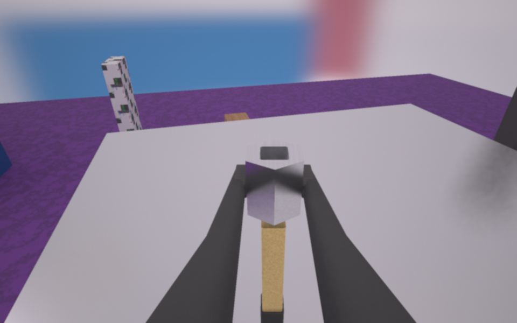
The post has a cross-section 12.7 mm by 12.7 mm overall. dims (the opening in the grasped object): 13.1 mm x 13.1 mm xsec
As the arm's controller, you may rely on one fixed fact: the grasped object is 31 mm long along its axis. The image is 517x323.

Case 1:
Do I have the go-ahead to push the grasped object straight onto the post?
Yes. It's lined up and straight, so push it straight on.
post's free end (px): [273, 219]
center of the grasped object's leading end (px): [273, 205]
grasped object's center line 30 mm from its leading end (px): [274, 154]
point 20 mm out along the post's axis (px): [273, 188]
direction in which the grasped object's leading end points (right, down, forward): [0.00, 0.87, 0.50]
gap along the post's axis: 9.2 mm
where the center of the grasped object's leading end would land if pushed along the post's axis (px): [273, 219]
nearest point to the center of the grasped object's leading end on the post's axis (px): [273, 205]
